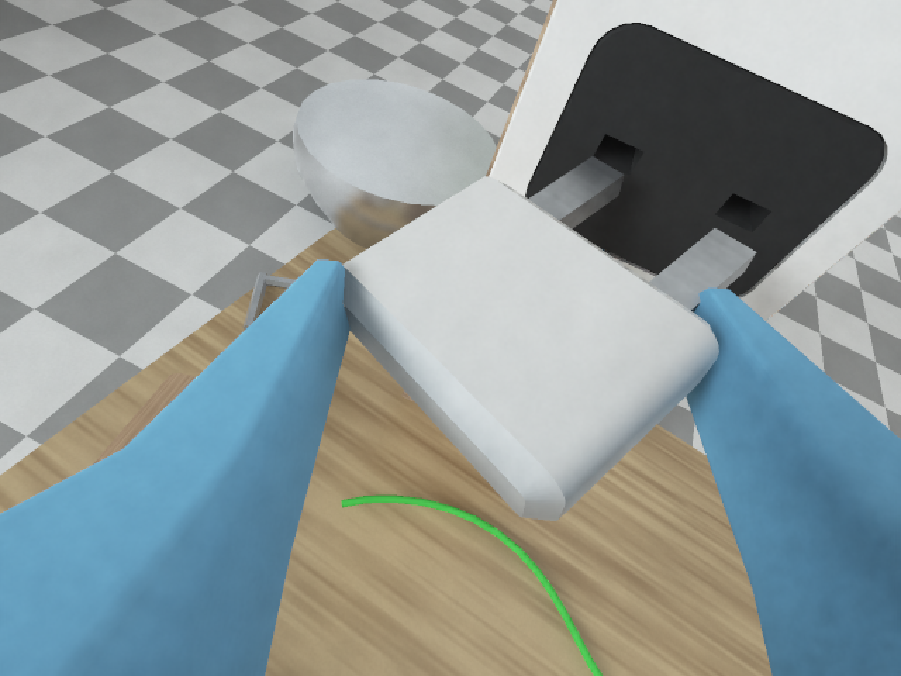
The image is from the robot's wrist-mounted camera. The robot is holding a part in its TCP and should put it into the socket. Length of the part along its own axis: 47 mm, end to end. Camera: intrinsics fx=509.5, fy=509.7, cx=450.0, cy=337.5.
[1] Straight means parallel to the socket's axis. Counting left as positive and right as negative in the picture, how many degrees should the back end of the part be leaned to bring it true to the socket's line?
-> -31.9°
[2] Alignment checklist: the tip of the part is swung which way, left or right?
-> right
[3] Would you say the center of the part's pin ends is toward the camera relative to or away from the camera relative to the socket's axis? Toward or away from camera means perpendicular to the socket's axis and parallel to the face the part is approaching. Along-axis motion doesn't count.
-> Toward
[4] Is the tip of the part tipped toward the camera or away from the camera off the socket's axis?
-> Toward
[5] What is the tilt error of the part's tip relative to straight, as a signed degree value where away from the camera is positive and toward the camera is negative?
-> -2.6°
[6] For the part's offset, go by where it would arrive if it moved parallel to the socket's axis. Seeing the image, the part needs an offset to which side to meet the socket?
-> The right
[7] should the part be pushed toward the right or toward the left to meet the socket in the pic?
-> toward the right
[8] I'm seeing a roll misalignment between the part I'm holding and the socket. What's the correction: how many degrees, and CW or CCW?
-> 14.0° CW
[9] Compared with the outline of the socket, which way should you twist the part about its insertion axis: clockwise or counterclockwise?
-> Twist it clockwise.
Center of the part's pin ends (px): (665, 208)
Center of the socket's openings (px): (680, 184)
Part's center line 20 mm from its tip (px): (573, 279)
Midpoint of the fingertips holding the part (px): (516, 308)
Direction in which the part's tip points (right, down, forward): [0.76, -0.56, 0.32]
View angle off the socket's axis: 28.5 deg
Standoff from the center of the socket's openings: 9 mm
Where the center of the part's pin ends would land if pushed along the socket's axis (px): (669, 179)
